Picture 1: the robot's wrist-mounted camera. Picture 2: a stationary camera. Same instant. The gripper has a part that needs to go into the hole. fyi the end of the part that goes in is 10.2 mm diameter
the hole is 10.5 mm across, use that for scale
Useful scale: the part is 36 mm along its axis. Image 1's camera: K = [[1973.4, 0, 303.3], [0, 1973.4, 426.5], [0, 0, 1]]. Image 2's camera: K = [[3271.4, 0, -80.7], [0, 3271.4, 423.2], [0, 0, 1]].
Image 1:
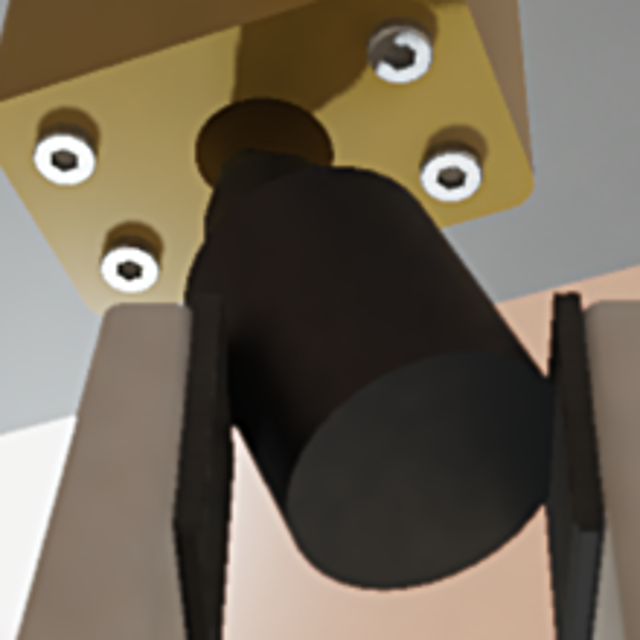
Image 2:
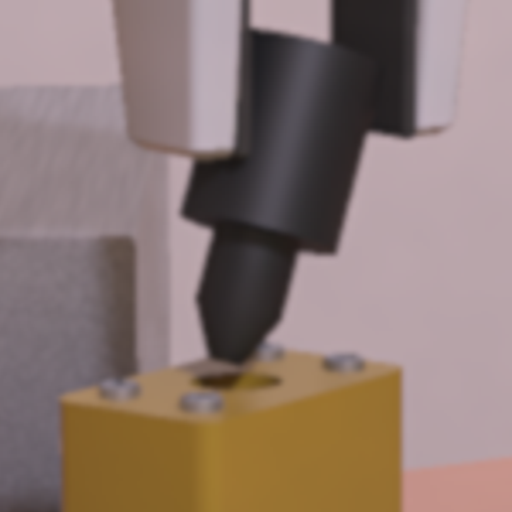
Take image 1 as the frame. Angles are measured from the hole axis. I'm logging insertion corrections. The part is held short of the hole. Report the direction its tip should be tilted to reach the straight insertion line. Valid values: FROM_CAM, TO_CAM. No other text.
TO_CAM

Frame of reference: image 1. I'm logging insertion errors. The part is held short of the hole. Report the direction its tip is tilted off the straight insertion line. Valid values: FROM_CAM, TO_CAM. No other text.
FROM_CAM

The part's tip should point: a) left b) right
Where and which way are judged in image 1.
b

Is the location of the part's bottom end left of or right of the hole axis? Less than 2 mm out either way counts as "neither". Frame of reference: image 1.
neither

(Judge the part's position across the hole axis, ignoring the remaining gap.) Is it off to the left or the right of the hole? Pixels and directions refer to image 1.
left
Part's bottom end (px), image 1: [244, 173]
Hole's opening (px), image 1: [264, 155]
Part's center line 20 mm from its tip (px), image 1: [337, 324]
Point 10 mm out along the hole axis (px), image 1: [258, 241]
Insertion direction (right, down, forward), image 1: [0.03, -0.71, 0.70]
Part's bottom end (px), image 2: [224, 362]
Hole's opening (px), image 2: [235, 381]
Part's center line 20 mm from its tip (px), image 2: [269, 190]
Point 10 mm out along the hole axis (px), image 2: [235, 294]
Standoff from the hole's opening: 2.4 mm
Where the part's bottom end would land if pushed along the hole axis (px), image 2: [225, 382]
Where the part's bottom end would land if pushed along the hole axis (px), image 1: [246, 153]

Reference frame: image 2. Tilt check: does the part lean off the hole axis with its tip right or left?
Left

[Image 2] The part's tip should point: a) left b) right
b
